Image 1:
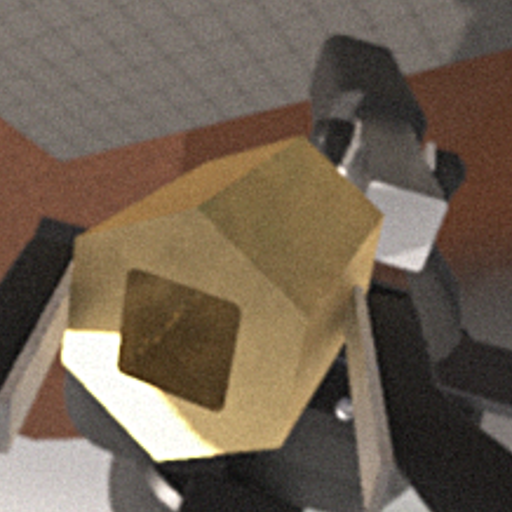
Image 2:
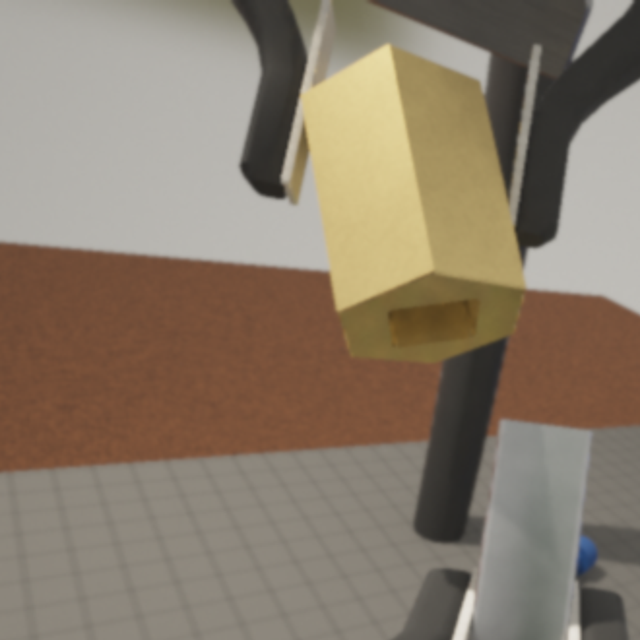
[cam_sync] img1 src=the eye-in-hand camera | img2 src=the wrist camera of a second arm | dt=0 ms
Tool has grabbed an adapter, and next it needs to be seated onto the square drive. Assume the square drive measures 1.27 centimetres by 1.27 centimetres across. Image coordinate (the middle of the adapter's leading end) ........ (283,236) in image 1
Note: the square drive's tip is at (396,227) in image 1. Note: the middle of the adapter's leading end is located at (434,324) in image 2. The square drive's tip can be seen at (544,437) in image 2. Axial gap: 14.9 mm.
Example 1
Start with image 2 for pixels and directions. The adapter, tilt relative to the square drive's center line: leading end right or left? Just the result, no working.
Right
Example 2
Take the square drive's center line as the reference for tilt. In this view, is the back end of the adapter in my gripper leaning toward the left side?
Yes
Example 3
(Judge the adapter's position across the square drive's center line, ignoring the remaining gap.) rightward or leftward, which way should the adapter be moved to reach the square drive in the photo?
rightward
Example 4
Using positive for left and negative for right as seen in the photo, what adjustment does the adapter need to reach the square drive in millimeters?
-18 mm
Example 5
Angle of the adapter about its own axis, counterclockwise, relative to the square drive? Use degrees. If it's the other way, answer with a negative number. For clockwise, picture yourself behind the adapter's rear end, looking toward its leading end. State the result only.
7.2
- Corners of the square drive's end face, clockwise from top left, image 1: (371,180), (449,202), (419,272), (344,250)
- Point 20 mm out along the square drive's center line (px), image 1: (413,287)
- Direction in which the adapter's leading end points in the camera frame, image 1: [0.39, -0.25, 0.88]
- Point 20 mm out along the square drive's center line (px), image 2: (561,309)
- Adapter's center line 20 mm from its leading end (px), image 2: (410,204)
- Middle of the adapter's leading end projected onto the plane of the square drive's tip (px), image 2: (418,420)
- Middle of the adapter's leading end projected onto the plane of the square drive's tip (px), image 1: (283,197)
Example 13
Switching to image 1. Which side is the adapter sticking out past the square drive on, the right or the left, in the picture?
left
